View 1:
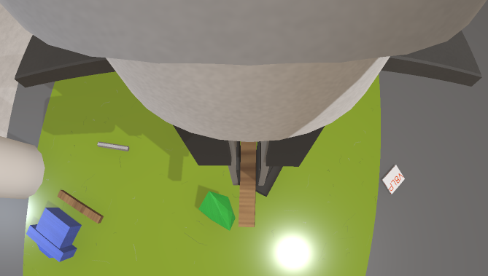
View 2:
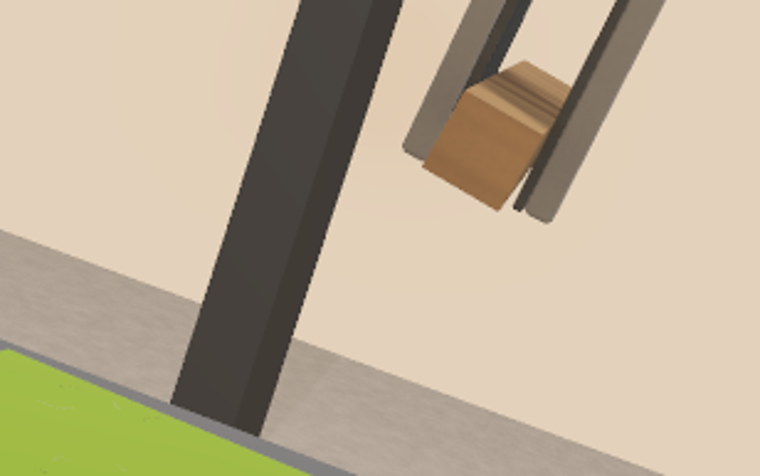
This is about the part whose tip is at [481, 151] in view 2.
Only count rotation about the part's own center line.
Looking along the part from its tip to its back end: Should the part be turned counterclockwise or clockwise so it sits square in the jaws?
Counterclockwise
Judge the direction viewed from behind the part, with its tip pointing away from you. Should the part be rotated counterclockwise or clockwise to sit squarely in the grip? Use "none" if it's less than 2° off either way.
Clockwise
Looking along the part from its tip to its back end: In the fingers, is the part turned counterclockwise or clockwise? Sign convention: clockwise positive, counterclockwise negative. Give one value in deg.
3
